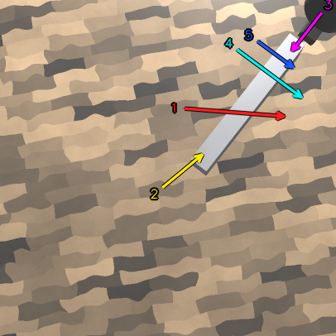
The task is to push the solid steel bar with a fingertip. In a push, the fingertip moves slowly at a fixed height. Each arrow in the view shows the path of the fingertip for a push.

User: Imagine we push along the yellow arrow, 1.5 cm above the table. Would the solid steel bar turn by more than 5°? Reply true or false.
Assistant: false
